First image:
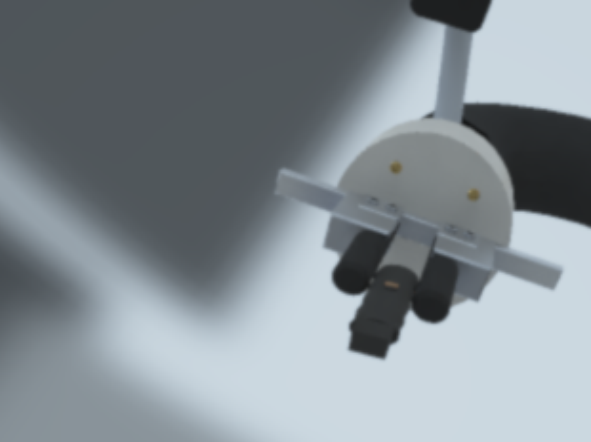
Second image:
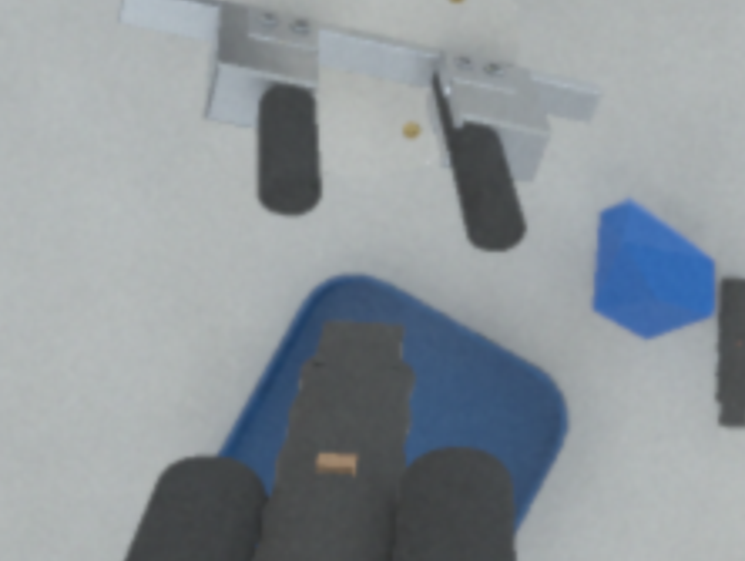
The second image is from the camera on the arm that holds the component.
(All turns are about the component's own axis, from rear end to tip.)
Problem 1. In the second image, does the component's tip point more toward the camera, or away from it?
away

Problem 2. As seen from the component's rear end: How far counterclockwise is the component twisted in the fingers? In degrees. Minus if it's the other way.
-5.7
